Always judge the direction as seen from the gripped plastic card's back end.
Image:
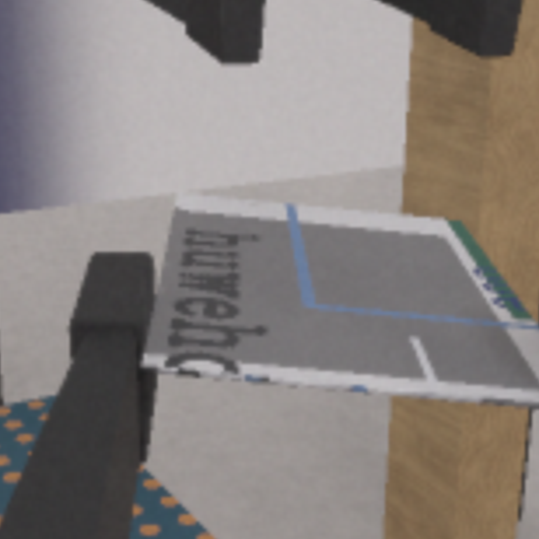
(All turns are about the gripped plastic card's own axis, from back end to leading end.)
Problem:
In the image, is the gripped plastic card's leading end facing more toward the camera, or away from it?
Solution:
away

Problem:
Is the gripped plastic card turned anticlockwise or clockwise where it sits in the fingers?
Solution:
clockwise
